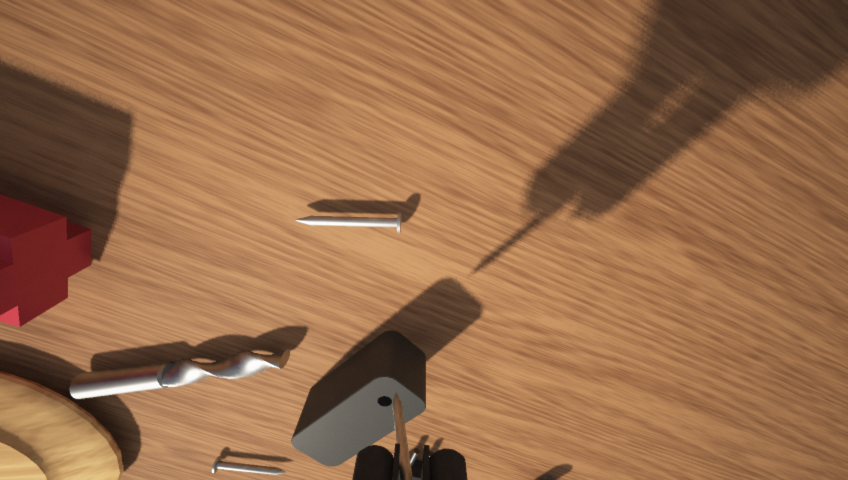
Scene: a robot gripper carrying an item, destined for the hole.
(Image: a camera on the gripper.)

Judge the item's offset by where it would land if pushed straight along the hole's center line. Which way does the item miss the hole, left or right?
right

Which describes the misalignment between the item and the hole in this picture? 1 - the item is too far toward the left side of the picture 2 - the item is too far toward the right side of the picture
2

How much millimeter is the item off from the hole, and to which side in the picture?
4 mm to the right

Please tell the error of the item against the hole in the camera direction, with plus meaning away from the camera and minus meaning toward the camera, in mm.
-10 mm

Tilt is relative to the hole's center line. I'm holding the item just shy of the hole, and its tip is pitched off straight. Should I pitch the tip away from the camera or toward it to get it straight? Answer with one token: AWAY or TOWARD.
TOWARD

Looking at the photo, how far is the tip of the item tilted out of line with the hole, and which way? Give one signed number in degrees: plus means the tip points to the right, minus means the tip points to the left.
-10°

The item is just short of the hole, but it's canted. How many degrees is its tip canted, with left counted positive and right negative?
+10°
